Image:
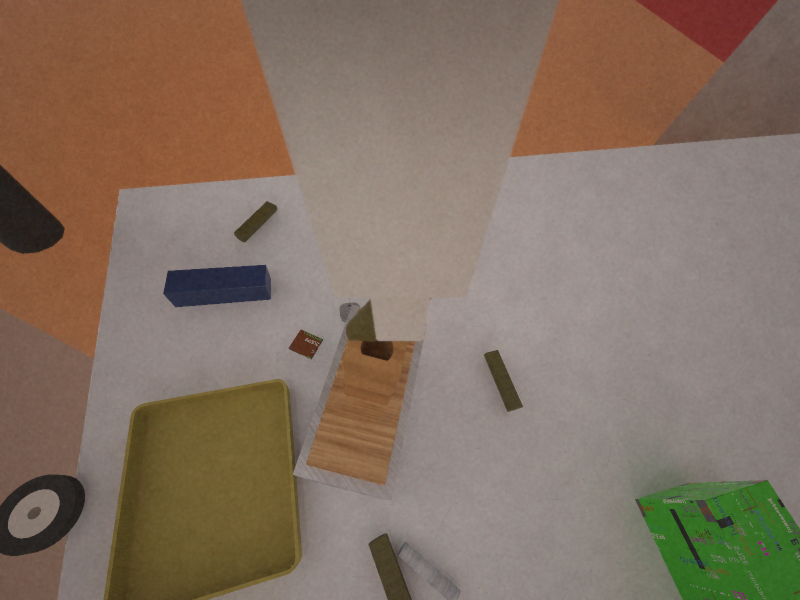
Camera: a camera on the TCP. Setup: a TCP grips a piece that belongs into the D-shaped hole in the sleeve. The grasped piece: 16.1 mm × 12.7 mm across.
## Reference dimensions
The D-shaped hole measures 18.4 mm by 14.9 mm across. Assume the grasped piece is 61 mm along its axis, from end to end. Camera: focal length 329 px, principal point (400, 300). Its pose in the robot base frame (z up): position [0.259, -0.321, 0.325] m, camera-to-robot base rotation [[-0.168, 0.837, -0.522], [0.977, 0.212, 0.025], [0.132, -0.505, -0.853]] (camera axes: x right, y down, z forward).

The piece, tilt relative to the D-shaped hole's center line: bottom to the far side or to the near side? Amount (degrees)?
2° to the far side
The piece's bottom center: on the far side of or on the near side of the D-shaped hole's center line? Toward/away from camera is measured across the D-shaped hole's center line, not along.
near side
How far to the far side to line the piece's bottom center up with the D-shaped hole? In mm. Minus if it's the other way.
2.3
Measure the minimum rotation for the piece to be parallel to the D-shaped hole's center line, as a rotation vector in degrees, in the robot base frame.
[20, 0, 0]
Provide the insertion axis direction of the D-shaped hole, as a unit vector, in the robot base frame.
[0.00, 0.00, -1.00]
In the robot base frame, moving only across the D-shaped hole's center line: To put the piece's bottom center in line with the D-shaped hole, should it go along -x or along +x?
-x
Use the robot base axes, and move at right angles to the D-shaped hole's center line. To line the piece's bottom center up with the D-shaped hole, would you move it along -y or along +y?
+y
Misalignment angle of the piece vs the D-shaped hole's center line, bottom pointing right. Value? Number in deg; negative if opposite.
-20
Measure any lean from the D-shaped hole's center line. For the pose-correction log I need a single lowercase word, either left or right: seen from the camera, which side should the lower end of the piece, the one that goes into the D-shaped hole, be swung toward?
right
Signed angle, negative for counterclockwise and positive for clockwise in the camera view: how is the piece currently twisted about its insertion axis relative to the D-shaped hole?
-20°
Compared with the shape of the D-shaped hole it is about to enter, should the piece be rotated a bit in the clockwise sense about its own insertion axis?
Yes
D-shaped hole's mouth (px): (377, 348)
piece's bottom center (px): (361, 331)
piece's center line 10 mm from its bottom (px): (369, 324)
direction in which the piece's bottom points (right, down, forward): [-0.46, 0.40, 0.80]
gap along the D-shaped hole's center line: 23.6 mm
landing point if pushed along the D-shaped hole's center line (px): (360, 349)
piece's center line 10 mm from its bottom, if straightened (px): (362, 322)
